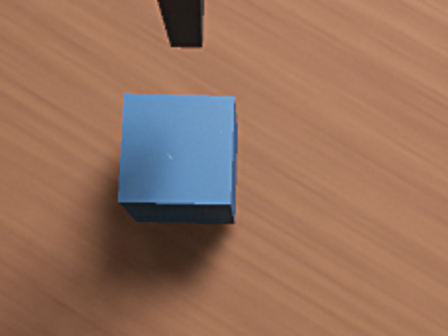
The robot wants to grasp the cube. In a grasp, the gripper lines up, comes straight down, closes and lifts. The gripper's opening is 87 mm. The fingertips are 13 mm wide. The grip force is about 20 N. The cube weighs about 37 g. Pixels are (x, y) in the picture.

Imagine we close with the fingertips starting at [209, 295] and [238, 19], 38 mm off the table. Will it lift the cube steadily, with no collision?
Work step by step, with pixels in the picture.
Way in: clear.
Between the pads: nothing. They close 3 mm short of it.
Answer: No
